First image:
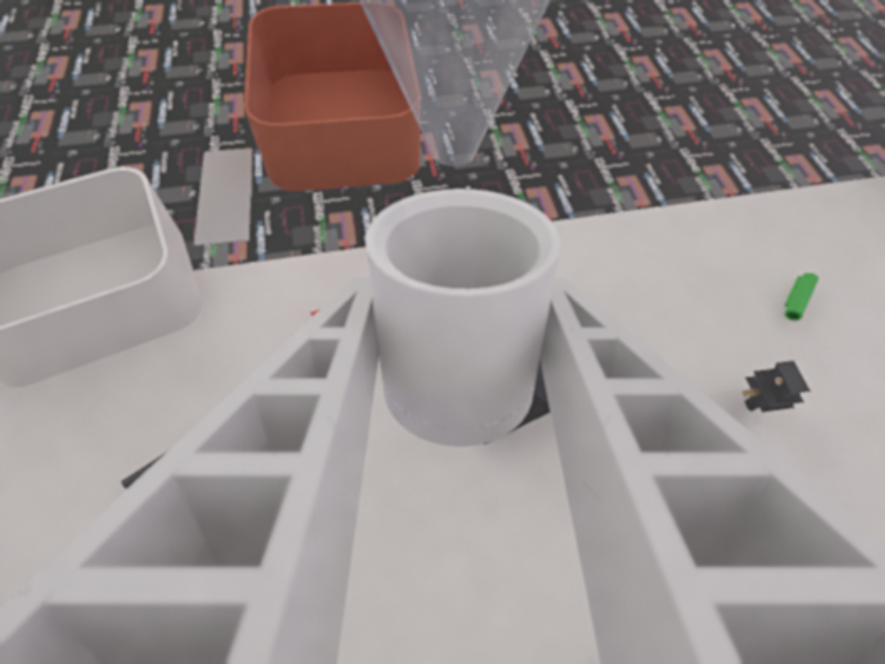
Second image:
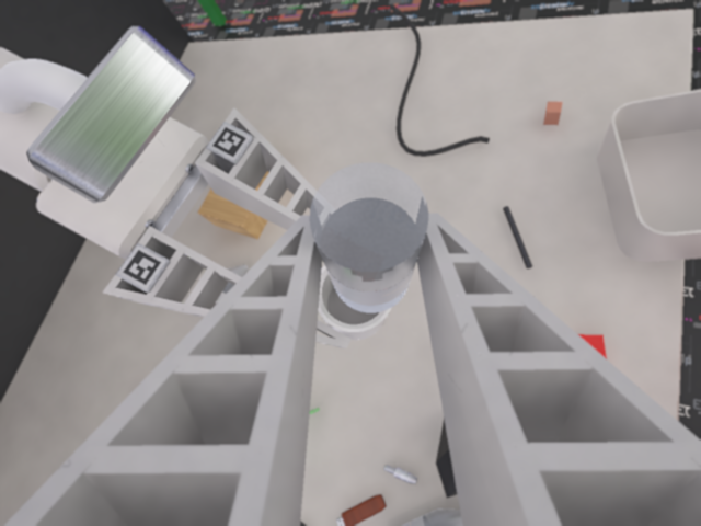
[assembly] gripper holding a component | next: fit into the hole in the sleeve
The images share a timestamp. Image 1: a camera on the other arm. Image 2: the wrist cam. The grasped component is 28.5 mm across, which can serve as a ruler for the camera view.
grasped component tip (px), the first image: (453, 156)
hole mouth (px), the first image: (462, 234)
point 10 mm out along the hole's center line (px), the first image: (464, 186)
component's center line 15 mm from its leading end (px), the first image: (454, 71)
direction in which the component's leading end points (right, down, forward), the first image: [0.01, 0.71, 0.70]
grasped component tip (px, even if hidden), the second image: (371, 290)
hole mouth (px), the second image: (354, 291)
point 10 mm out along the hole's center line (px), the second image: (353, 286)
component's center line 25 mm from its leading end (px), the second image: (371, 274)
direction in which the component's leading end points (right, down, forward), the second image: [0.06, 0.31, 0.95]
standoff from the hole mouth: 12 mm
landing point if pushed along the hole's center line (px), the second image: (371, 295)
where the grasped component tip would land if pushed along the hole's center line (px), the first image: (452, 214)

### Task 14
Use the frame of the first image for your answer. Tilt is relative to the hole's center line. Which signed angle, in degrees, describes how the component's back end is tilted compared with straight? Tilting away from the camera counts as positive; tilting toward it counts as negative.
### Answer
-2.8°

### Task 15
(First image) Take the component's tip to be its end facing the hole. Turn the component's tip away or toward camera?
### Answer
toward

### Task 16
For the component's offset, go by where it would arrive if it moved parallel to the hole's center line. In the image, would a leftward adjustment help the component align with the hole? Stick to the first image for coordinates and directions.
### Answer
No

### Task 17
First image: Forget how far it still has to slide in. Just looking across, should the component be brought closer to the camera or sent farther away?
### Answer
closer

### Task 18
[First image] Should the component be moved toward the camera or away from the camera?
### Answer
toward the camera

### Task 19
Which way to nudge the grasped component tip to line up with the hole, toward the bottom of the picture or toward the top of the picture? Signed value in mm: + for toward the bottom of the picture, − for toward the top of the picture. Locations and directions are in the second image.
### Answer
-2

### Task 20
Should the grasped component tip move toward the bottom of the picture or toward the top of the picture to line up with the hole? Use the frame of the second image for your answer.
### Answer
up
